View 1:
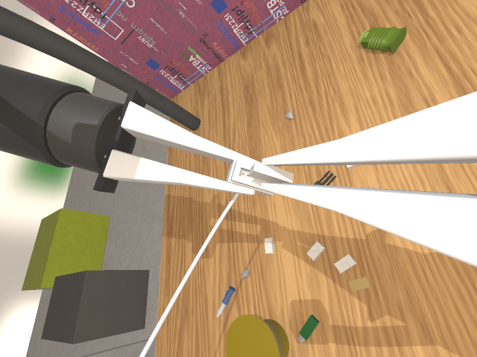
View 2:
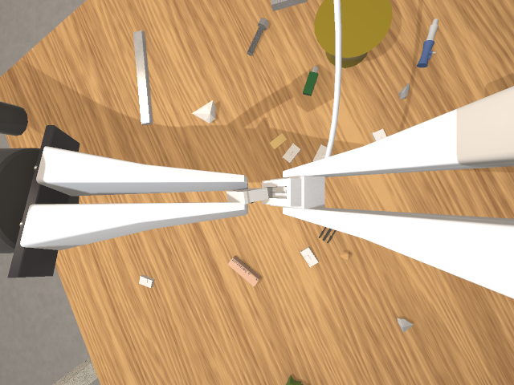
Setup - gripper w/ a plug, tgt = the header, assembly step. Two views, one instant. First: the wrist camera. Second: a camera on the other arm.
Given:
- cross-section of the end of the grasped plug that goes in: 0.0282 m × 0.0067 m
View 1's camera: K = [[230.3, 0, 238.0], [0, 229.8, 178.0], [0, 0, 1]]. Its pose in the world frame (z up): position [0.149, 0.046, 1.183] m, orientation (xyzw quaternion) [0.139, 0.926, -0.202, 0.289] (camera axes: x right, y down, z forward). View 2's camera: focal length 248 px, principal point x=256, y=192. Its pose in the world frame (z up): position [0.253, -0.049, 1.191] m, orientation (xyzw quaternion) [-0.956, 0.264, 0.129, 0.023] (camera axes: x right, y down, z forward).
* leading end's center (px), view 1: x=266, y=177
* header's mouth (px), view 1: x=256, y=176
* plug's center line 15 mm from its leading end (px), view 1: x=273, y=172
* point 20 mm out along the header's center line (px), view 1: x=264, y=174
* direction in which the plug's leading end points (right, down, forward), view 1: [-0.22, 0.23, 0.95]
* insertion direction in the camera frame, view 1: [-0.20, 0.08, 0.98]
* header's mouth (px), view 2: x=274, y=192
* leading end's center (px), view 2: x=258, y=193
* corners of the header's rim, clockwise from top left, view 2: x=264, y=187, x=286, y=186, x=286, y=198, x=264, y=197
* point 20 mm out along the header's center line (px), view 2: x=245, y=192
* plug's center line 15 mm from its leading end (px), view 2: x=236, y=196
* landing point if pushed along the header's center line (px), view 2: x=270, y=193
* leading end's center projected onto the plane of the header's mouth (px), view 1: x=262, y=178
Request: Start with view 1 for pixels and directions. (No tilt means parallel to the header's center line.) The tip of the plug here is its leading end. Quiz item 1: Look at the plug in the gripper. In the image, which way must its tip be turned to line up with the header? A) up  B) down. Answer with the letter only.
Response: A
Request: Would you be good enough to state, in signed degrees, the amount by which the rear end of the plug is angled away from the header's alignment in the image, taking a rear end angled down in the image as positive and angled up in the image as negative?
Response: -8°
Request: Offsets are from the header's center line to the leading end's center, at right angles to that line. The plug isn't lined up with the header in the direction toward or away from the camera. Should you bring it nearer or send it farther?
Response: Nearer
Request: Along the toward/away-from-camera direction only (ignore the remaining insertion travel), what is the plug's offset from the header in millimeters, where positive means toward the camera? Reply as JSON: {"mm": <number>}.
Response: {"mm": -4.8}
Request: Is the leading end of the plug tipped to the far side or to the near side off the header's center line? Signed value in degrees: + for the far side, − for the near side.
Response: -4
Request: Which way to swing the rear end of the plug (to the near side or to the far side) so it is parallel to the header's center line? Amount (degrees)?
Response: near side, 4 degrees
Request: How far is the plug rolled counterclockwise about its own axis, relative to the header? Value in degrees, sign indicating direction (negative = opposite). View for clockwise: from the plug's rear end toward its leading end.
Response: 0
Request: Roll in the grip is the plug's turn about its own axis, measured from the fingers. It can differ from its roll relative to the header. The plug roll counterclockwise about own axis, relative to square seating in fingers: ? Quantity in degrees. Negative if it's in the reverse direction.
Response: -17
